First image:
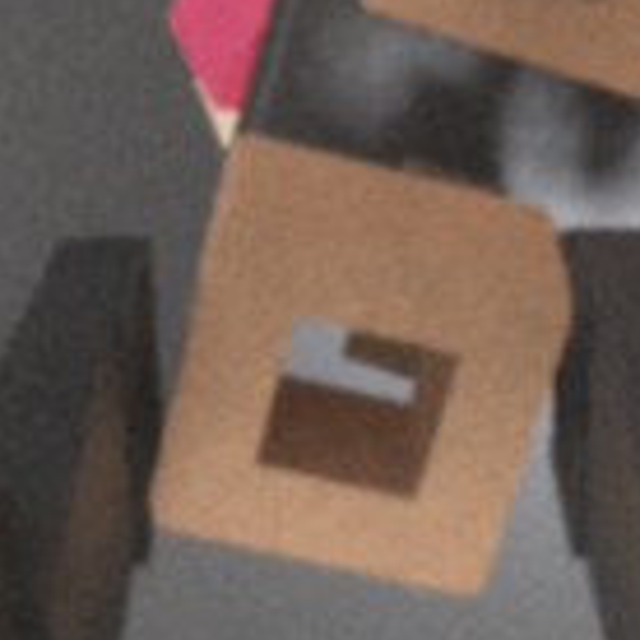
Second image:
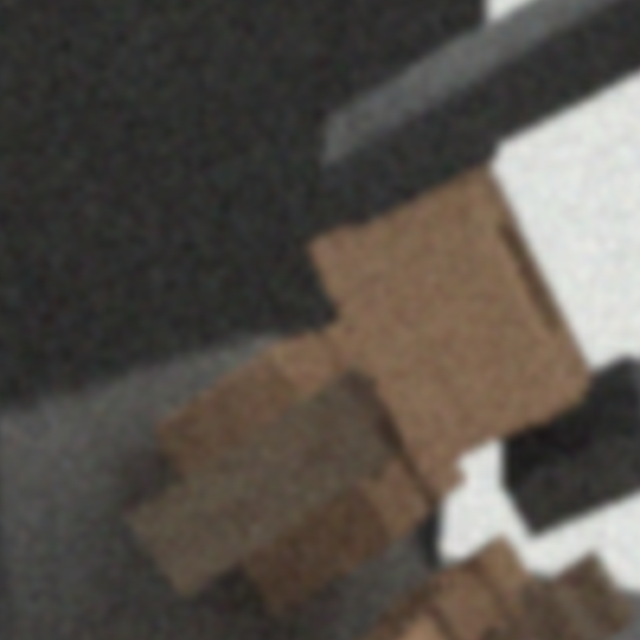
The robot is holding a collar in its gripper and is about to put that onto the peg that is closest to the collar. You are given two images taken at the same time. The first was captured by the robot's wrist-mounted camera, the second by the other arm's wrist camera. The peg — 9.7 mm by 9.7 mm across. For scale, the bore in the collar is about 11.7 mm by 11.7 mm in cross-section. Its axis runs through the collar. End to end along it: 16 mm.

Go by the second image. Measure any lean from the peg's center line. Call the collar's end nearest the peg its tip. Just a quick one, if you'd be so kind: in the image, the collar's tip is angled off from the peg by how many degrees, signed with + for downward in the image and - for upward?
-7.2°

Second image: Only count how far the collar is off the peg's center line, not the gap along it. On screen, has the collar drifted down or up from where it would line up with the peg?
Up
